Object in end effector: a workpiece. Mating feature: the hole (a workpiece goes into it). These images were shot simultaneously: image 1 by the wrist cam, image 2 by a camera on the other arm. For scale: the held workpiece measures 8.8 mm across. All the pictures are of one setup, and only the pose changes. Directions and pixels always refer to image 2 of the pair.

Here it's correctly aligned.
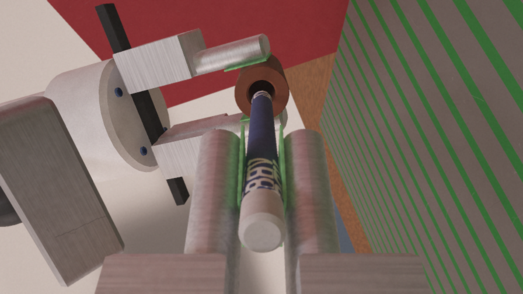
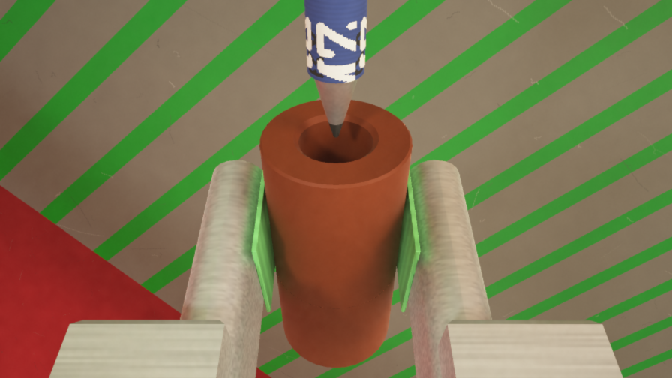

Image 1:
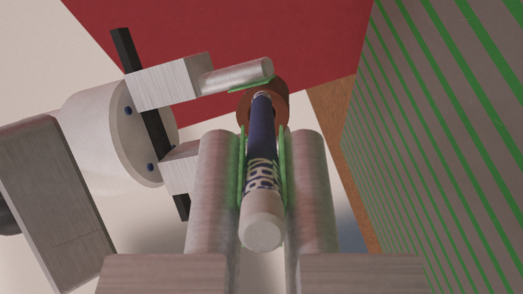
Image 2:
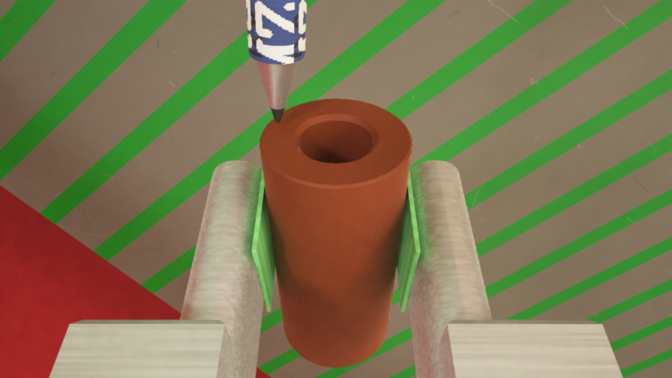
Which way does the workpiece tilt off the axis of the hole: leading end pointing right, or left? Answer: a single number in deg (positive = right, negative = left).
-4
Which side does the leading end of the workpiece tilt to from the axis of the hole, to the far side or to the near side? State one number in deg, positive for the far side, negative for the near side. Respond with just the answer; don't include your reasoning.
-3
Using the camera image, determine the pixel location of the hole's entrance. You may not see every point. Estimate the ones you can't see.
[335, 136]
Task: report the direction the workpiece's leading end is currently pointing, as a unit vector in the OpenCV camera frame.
[-0.07, 0.78, 0.62]

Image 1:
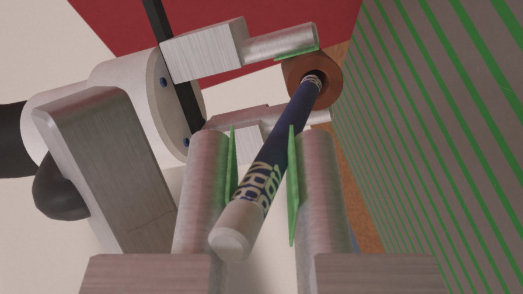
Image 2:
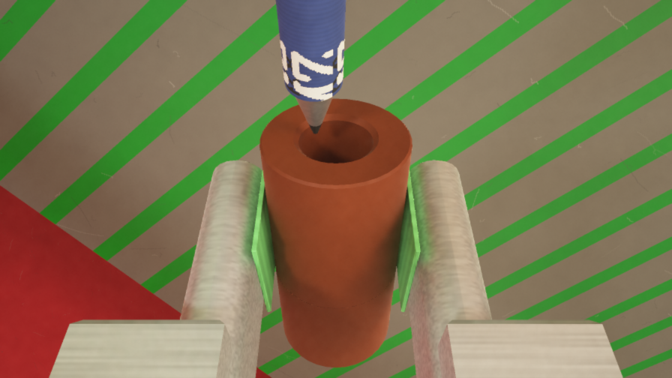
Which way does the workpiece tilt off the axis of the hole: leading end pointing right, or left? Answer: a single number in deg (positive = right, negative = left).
0
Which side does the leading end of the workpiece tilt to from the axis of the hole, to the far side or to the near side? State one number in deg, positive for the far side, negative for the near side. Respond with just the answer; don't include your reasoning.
17
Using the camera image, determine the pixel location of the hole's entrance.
[335, 136]
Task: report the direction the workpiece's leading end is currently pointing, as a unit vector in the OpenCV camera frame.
[-0.02, 0.53, 0.85]

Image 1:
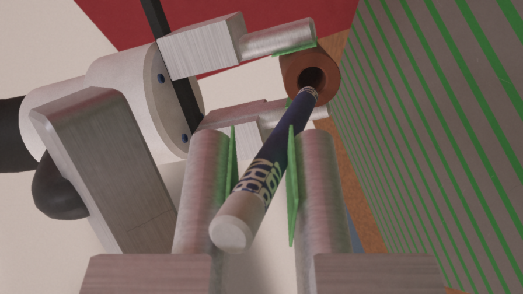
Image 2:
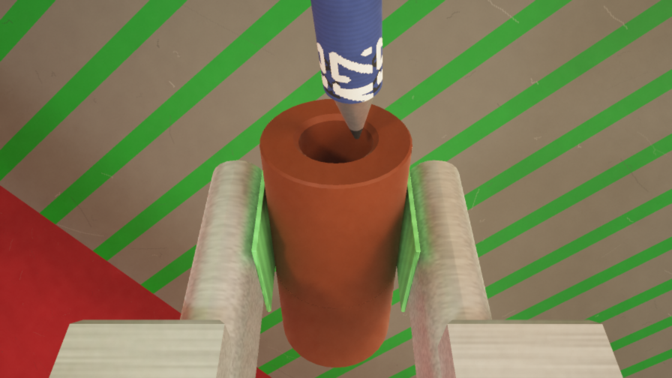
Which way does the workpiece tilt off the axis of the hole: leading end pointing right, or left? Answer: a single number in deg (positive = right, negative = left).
5
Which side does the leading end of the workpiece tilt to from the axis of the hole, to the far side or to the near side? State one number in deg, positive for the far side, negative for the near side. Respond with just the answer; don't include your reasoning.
14
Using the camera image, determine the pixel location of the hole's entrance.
[335, 136]
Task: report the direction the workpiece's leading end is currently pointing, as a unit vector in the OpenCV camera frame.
[0.09, 0.56, 0.82]
